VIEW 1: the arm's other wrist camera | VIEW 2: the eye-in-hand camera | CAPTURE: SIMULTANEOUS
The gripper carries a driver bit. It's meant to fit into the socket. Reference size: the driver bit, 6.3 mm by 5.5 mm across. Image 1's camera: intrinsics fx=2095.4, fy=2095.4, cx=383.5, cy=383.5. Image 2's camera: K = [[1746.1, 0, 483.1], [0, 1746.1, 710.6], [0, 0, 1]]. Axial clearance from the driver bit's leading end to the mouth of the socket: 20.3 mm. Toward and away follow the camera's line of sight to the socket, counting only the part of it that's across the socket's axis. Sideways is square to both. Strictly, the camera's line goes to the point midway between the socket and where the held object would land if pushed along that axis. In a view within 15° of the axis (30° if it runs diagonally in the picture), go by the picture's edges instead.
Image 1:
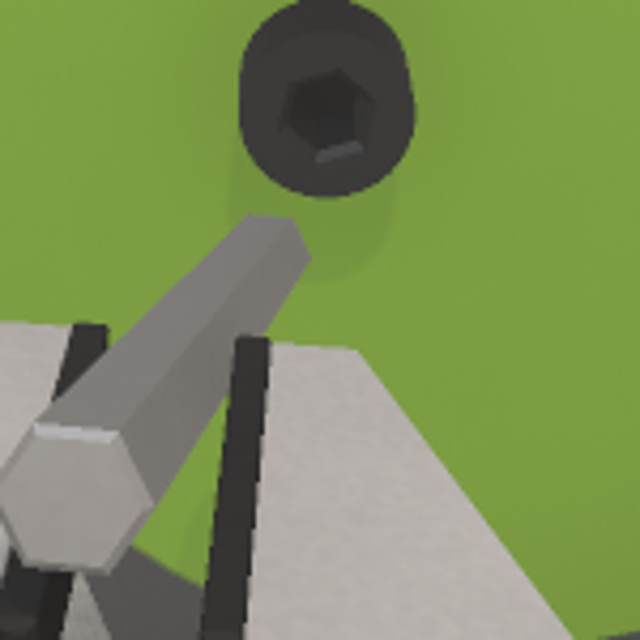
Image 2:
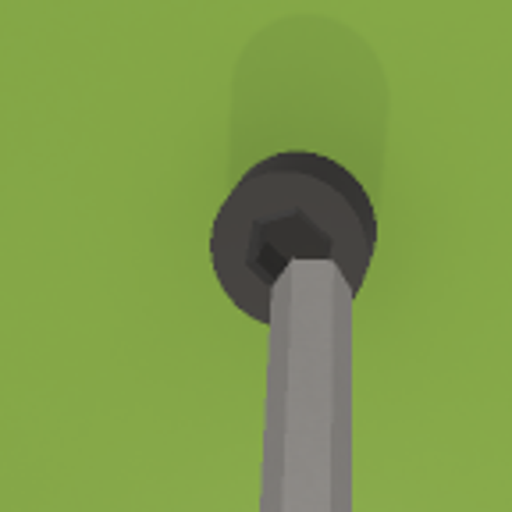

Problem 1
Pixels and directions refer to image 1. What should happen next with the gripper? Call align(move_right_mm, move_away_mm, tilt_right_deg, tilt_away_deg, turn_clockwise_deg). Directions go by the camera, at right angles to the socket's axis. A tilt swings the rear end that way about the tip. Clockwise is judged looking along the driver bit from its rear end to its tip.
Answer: align(4.9, -2.4, 5, 18, -21)
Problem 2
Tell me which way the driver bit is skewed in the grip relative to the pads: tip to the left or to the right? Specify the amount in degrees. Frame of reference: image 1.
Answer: Right, 4°
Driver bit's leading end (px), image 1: (268, 253)
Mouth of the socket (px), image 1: (327, 116)
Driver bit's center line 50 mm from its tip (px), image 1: (168, 377)
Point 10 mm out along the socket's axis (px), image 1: (330, 164)
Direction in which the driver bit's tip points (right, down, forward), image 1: [0.04, -0.18, 0.98]
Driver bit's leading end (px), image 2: (312, 287)
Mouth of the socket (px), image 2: (288, 252)
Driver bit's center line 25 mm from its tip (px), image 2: (306, 491)
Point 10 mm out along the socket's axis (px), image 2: (272, 282)
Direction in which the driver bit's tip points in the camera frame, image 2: [-0.05, -0.73, 0.68]
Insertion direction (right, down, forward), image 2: [0.04, -0.49, 0.87]
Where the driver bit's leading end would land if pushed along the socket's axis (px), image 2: (341, 224)
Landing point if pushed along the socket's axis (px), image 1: (267, 147)
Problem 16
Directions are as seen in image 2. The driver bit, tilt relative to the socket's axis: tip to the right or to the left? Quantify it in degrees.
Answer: Left, 13°
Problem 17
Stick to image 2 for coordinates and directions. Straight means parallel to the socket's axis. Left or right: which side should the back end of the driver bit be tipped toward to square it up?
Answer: Left
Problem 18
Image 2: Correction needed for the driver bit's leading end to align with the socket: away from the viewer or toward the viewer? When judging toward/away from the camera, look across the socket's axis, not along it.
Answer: Away
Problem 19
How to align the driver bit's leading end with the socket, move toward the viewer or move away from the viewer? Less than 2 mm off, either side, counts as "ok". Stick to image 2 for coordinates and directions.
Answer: Away
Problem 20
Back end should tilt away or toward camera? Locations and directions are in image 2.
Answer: toward
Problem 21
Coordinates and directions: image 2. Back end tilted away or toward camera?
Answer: away
